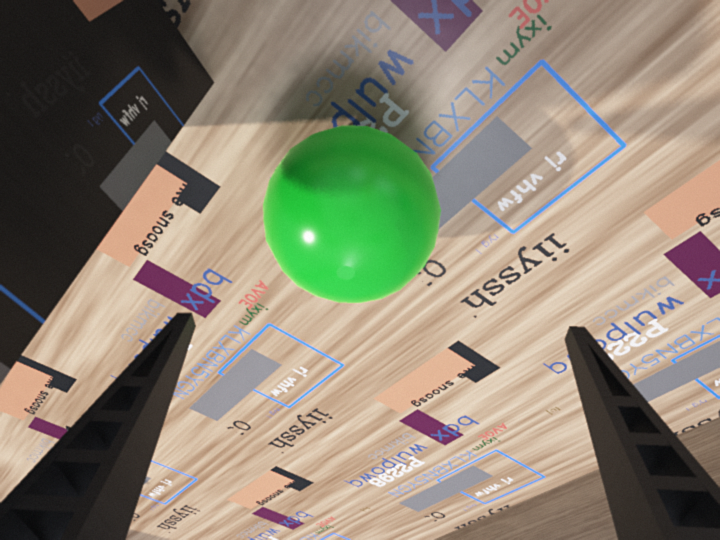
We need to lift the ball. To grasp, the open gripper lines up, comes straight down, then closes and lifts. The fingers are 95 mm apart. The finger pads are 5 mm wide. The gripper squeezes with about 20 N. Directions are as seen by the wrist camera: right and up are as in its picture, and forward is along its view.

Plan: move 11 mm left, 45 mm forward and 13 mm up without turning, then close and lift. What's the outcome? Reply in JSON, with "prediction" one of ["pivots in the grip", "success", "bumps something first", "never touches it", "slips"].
{"prediction": "slips"}

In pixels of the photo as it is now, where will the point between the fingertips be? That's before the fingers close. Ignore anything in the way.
(340, 273)

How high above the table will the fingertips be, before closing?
63 mm

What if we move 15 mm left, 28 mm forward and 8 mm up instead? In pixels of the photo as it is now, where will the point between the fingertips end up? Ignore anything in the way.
(327, 290)

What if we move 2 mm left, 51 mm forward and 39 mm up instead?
(366, 199)

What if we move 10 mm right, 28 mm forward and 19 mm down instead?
(408, 377)

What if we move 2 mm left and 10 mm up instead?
(369, 286)
